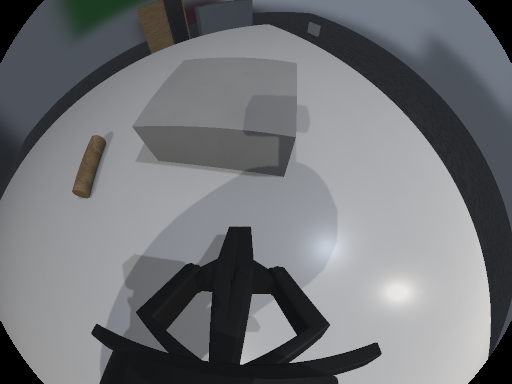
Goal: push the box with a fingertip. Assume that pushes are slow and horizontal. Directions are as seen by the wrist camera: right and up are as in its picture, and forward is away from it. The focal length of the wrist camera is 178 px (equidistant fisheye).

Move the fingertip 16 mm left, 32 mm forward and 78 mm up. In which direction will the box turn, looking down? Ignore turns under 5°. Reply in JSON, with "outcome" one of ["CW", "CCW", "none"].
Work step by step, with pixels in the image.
The push goes from (240, 233) to (225, 135).
In the image, it goes mostly up.
The center of mass is at (225, 105).
The push's line passes through the center of mass.
Pushing up, through the center of mass, slides it with almost no turn.
Answer: {"outcome": "none"}

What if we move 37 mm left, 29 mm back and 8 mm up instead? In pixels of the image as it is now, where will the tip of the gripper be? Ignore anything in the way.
(169, 228)

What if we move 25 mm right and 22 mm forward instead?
(274, 226)

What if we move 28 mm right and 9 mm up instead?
(281, 220)
